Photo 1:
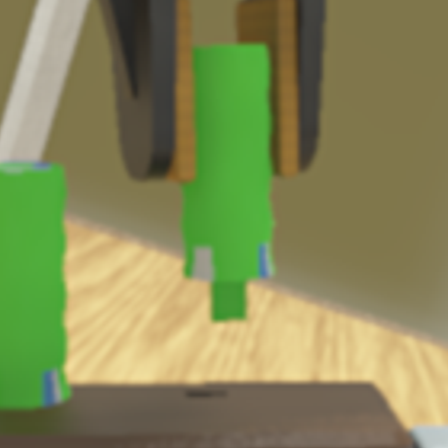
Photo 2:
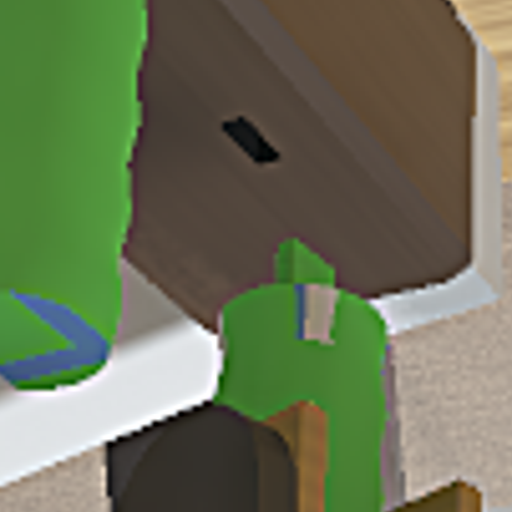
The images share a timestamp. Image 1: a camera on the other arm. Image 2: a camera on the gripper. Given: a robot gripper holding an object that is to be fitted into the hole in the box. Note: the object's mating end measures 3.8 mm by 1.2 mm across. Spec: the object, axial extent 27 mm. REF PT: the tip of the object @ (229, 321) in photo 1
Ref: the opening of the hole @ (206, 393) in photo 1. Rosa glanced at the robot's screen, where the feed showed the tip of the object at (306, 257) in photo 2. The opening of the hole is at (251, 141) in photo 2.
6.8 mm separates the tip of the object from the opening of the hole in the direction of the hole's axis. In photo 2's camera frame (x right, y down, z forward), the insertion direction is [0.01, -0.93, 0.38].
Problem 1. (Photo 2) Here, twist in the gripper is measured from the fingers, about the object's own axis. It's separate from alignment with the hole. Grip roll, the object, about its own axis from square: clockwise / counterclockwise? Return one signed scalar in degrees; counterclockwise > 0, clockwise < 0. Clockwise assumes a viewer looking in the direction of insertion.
-11
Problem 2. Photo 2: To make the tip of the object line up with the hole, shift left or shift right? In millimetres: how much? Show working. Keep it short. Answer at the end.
Tip at (306, 257), hole at (251, 141)
Gap along the axis ≈ 6.8 mm
Pushed straight in, it lands at (312, 154)
Its miss has a component of 62.0 px right
Scale that way ≈ 18.12 px/mm
Offset = 62.0 / 18.12 = 3.4 mm
Final answer: Left, 3.4 mm
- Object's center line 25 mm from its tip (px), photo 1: (222, 70)
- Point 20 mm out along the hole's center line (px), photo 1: (206, 193)
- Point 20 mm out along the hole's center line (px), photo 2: (229, 463)
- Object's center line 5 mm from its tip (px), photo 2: (303, 335)
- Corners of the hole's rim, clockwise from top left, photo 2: (217, 123), (244, 116), (283, 159), (257, 166)
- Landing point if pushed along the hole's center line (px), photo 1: (228, 386)
